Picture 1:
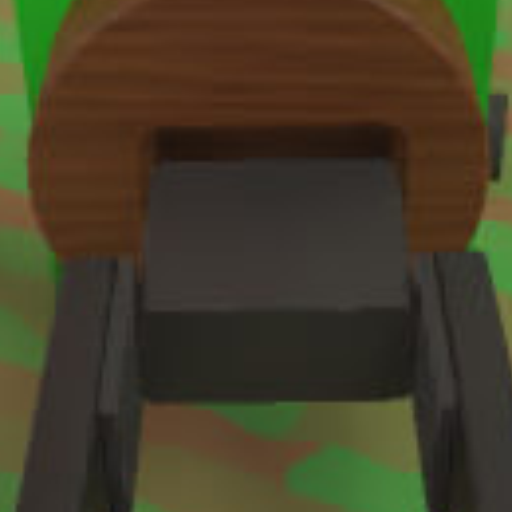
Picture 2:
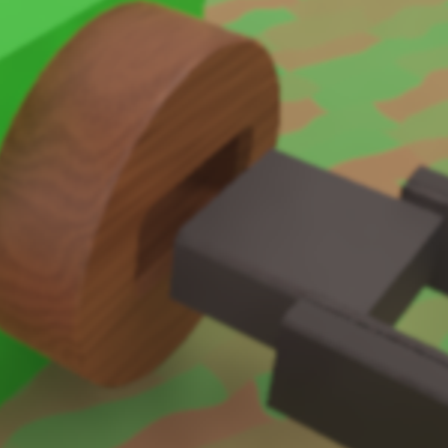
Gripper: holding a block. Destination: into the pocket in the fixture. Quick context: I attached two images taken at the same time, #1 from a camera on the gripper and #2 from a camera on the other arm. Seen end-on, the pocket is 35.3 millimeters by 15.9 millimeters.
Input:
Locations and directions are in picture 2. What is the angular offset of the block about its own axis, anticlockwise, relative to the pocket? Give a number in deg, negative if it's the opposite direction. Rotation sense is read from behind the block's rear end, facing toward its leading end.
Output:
0
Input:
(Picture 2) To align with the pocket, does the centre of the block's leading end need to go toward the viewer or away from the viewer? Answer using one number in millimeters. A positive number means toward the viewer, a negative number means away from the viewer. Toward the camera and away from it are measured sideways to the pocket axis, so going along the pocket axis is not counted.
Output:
0.0
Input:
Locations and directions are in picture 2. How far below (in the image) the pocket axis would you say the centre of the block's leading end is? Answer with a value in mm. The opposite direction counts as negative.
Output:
0.0
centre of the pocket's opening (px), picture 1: (274, 182)
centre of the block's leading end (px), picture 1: (274, 205)
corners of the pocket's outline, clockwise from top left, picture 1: (150, 137), (396, 134), (391, 225), (157, 228)
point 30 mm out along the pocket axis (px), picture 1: (276, 310)
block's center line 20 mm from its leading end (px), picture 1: (276, 290)
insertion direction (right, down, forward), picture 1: [-0.02, -0.62, 0.79]
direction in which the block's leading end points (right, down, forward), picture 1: [-0.02, -0.62, 0.79]
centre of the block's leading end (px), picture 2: (224, 220)
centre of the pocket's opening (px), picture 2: (196, 208)
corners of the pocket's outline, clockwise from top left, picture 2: (145, 219), (250, 130), (240, 198), (139, 291)
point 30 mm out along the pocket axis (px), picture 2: (347, 276)
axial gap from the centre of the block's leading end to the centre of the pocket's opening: 5.8 mm
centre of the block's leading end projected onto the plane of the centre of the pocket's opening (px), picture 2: (196, 208)
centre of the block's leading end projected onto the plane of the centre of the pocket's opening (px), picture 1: (274, 182)
